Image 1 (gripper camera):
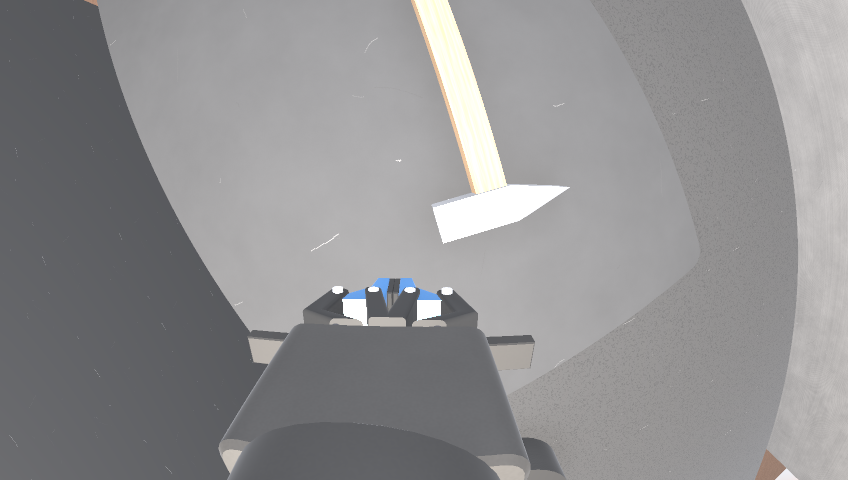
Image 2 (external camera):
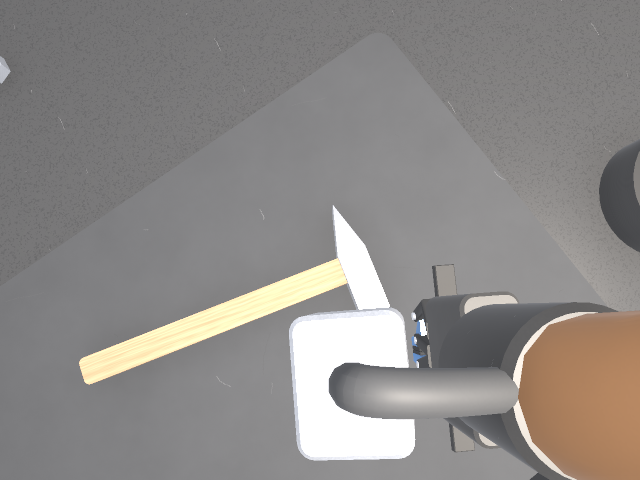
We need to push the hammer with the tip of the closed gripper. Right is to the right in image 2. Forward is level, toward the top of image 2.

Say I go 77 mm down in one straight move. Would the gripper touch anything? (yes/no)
no
